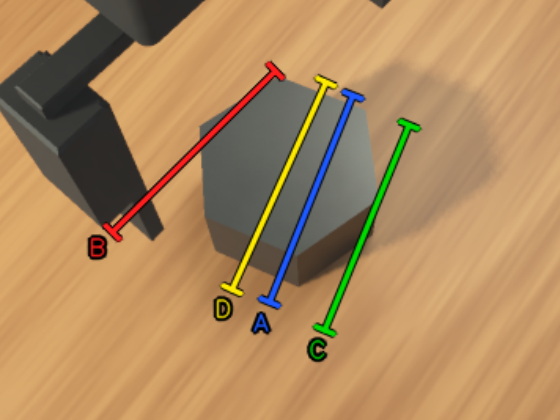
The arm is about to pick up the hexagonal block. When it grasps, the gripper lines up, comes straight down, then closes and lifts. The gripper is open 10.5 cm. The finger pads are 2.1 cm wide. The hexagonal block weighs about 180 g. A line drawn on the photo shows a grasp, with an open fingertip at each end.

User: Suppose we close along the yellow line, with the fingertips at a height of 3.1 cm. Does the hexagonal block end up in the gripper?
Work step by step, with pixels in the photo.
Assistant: Open fingertips: (232, 289) and (326, 82)
Way in: clear.
The fingers overlap it by 1.4 cm from their tips.
Width at the pads: 7.1 cm
Once gripped, the pads press on it head-on.
Weight: about 180 g
Center of mass: (288, 182), 0.2 cm horizontally from the middle of where it's gripped
The pads can hold that.
Answer: Yes.
